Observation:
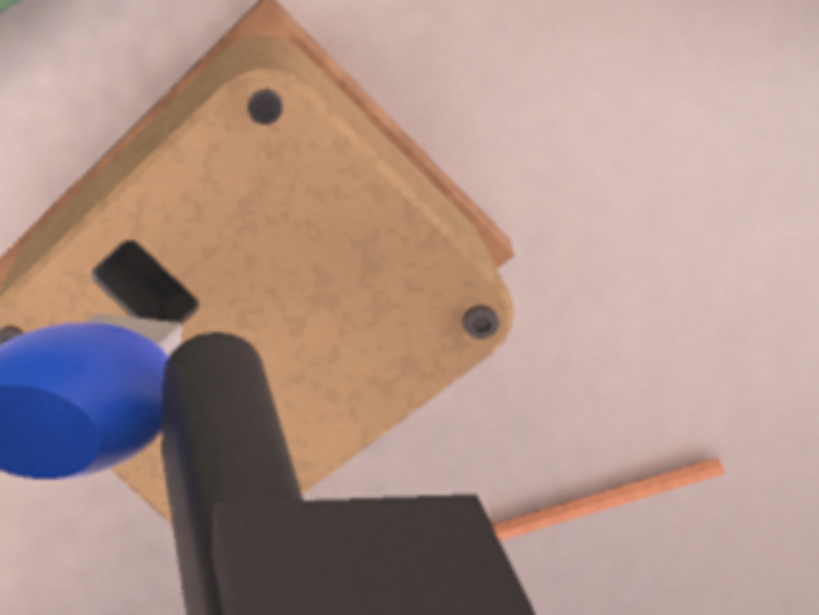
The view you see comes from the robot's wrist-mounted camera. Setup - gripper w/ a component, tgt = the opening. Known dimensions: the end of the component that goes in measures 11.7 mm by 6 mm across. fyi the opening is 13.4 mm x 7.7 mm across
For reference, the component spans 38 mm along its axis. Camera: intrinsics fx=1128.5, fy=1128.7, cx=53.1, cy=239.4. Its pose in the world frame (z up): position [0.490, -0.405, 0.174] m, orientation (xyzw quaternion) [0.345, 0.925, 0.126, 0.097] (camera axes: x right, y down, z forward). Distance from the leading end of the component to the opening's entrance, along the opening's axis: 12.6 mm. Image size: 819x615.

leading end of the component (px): (137,340)
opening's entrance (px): (145,290)
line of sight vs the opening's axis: 24°
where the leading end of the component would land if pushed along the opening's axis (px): (145,300)
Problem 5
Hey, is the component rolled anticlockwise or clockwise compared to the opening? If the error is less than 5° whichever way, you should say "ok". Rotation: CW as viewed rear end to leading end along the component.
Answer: anticlockwise
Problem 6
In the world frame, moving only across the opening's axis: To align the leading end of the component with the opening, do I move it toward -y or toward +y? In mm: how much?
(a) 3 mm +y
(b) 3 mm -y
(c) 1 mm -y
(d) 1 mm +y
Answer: c
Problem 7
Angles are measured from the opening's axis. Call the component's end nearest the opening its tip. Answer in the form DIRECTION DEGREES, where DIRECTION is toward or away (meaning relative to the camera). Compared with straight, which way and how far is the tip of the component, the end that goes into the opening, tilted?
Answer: away 9
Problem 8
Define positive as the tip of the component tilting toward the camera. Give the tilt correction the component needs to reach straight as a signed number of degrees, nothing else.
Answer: 9
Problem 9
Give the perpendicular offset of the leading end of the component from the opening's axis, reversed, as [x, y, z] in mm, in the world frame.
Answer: [-0.9, -1.2, 0.1]
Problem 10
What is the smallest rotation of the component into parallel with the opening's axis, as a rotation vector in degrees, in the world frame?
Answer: [-16, -2, 1]
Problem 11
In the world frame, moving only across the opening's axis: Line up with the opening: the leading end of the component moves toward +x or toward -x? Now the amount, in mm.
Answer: -x, 1 mm
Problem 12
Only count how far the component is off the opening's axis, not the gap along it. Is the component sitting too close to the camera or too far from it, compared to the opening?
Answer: Too far
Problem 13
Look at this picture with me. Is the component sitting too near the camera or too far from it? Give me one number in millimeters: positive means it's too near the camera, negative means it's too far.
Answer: -2 mm
